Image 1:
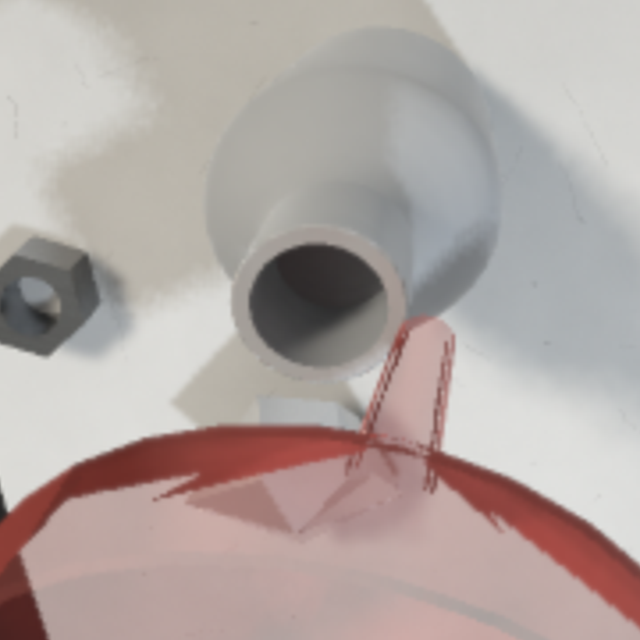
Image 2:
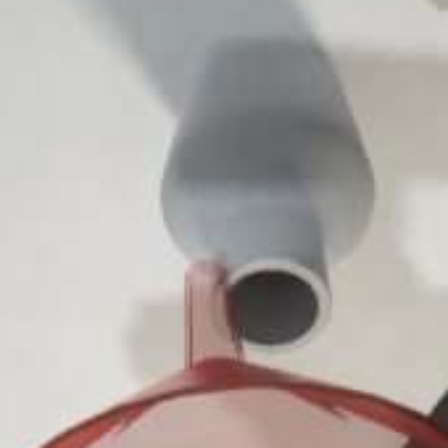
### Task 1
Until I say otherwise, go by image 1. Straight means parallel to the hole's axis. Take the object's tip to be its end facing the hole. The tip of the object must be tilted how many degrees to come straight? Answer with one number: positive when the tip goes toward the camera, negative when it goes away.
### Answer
-4°
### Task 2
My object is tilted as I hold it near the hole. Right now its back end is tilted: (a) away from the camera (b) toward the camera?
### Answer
a
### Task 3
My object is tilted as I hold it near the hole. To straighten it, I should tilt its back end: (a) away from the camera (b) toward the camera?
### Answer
b
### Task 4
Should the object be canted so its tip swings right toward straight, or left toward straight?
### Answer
Left
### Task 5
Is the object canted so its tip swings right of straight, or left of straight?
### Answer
Right
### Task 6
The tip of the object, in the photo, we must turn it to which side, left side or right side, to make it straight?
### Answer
left
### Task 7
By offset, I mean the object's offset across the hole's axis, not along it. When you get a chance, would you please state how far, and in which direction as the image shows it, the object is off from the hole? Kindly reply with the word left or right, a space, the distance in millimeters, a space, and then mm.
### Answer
right 13.4 mm
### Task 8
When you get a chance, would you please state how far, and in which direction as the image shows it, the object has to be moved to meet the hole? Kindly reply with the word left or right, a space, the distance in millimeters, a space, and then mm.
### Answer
left 13.4 mm
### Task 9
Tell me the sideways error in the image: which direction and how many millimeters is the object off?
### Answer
Right, 13.4 mm
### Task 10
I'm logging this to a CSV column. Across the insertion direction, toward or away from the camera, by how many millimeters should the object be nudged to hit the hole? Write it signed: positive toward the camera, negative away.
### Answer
1.5
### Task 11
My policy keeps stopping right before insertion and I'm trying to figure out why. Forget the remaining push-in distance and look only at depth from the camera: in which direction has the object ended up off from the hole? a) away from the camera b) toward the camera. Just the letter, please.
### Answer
a
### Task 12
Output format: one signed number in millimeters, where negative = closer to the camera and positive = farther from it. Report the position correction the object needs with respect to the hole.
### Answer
-1.5
